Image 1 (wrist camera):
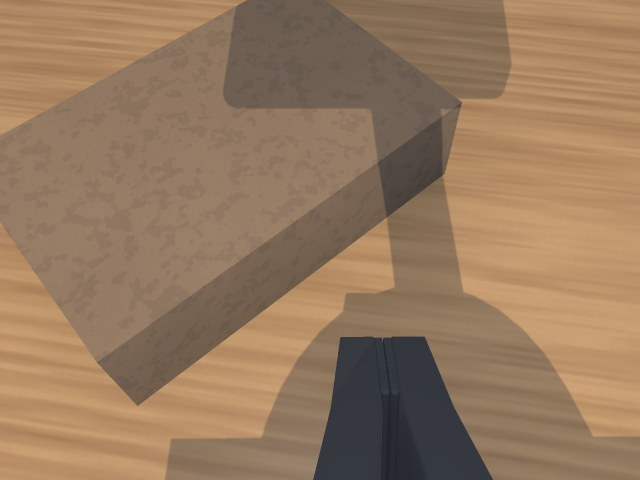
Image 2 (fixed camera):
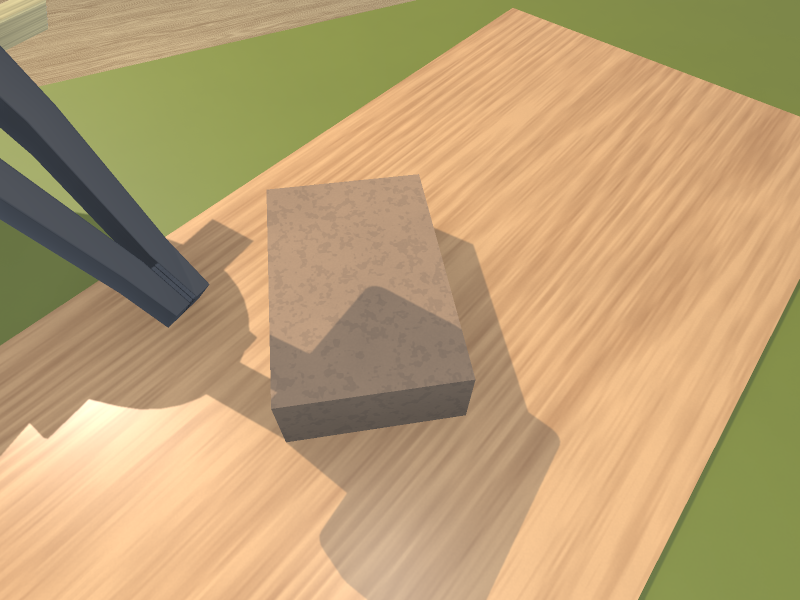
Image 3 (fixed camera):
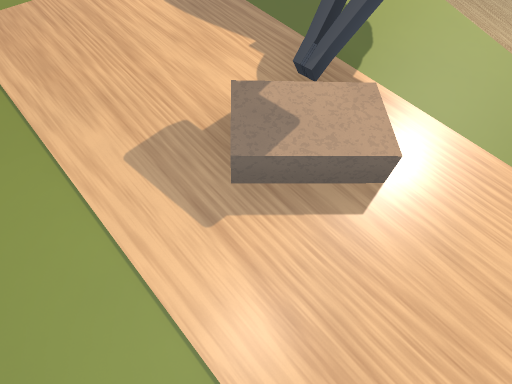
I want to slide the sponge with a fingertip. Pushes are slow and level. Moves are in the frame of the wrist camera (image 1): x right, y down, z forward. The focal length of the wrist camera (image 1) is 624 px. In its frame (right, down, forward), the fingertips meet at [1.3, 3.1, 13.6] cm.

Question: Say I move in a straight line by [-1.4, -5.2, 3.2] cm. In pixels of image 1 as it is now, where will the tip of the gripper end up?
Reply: [319, 162]

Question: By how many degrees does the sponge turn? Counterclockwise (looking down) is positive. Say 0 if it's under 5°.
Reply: 26
